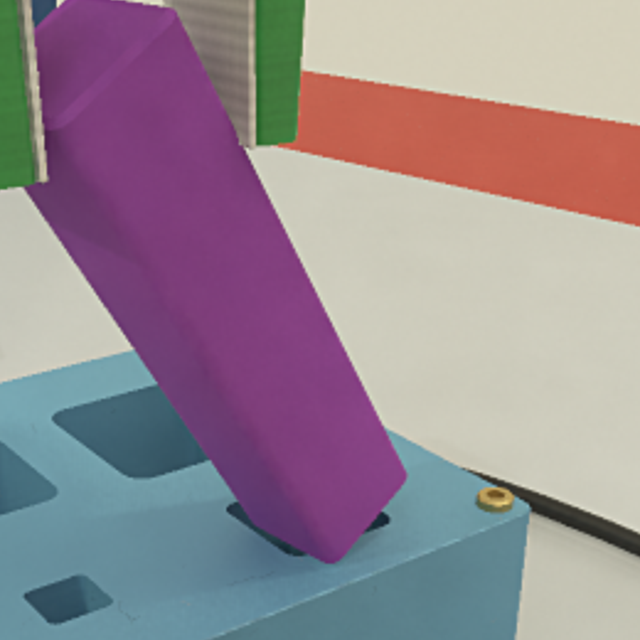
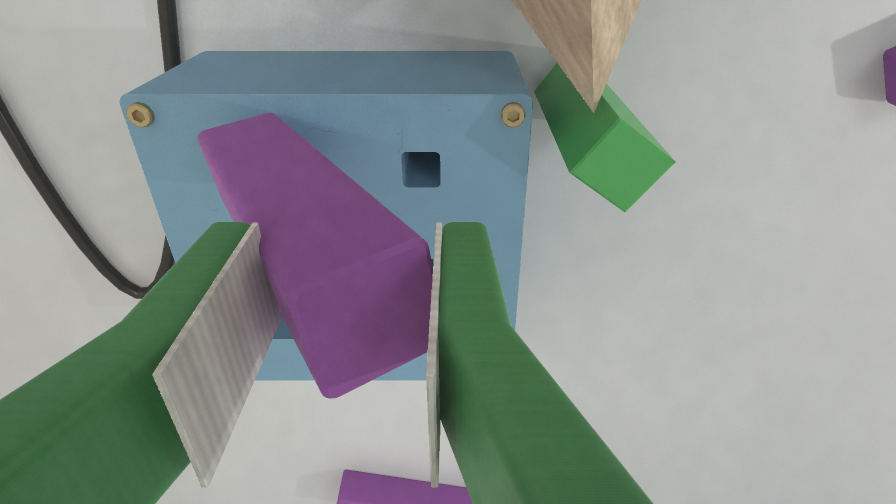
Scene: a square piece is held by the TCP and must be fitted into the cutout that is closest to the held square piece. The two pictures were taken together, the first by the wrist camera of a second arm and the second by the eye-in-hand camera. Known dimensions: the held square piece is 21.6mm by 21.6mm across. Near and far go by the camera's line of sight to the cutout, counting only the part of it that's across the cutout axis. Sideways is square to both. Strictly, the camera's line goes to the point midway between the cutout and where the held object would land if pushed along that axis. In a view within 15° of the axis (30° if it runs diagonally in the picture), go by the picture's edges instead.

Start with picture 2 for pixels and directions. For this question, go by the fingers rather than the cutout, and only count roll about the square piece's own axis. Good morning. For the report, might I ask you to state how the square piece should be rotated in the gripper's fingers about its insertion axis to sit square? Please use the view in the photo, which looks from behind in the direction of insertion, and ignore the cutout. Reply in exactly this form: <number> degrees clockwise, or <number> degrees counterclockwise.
9 degrees clockwise

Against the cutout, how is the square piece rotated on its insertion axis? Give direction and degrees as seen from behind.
Anticlockwise 7°

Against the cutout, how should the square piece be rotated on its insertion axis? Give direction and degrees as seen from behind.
Clockwise 7°

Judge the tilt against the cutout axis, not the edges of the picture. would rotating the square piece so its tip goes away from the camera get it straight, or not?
no

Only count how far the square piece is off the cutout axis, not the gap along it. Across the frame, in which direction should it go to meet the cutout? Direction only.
right

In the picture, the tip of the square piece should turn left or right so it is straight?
right

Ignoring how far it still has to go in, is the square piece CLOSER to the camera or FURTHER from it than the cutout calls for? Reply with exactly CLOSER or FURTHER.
CLOSER

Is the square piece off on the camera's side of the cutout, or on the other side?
the camera's side

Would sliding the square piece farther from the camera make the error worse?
No
